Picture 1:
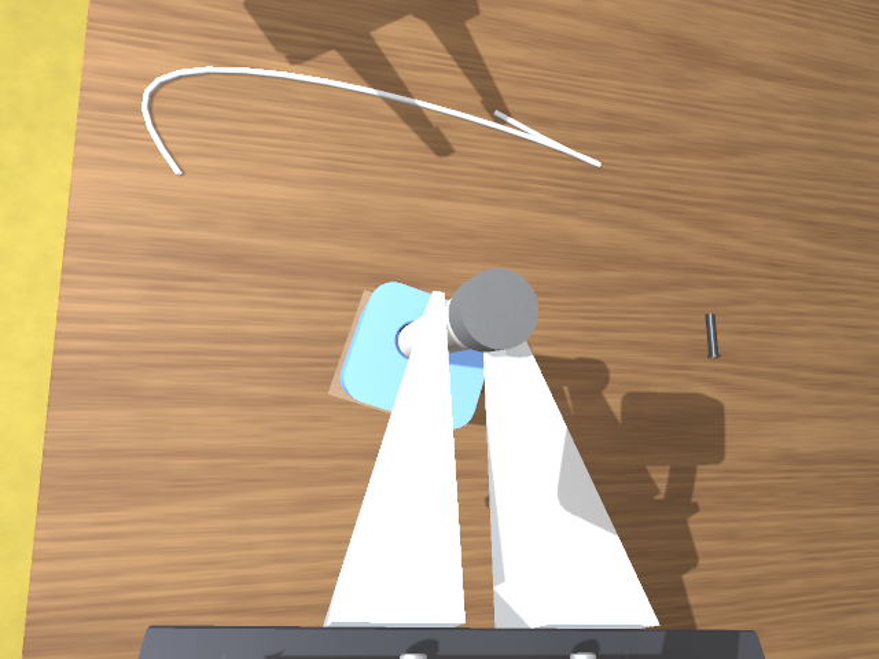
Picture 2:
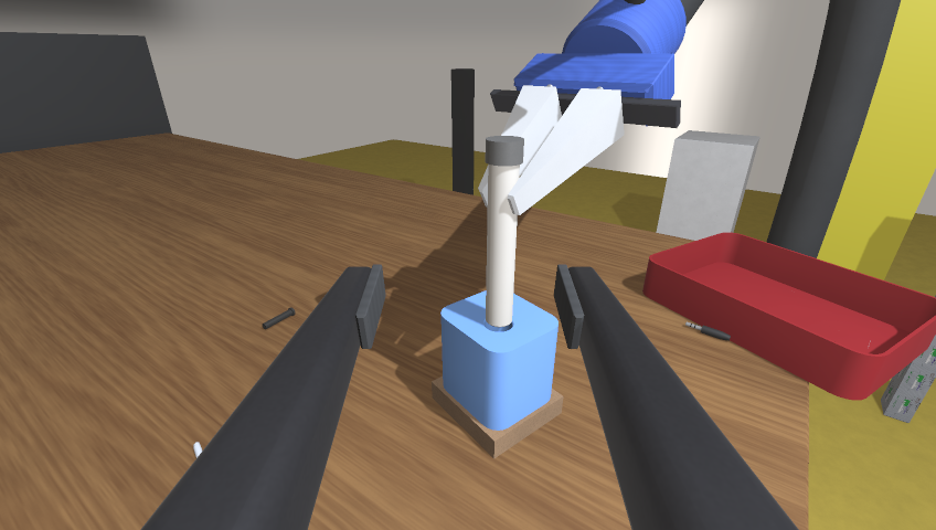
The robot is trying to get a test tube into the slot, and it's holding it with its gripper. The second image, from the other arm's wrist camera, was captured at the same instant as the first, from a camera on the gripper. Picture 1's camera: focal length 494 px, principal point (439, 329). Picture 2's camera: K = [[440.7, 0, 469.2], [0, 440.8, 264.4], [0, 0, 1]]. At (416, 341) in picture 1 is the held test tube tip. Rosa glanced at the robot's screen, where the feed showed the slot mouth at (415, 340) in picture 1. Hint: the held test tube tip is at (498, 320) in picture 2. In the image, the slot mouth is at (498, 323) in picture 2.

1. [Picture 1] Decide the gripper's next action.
It's lined up and straight, so guide it straight in.
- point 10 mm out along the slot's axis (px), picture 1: (419, 339)
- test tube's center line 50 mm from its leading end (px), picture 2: (501, 248)
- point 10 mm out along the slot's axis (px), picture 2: (498, 309)
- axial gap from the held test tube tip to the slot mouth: 1.9 mm
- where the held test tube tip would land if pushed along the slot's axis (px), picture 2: (498, 323)
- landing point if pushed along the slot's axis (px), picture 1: (415, 341)
